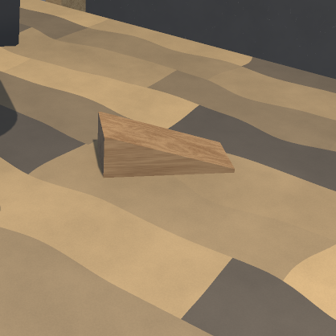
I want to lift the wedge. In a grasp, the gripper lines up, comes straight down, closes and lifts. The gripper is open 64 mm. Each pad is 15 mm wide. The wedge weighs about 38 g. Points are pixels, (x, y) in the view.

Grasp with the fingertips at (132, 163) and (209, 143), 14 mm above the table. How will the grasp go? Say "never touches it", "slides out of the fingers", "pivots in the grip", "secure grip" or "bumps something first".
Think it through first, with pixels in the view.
Way in: a finger hits the wedge at (126, 143).
Answer: bumps something first
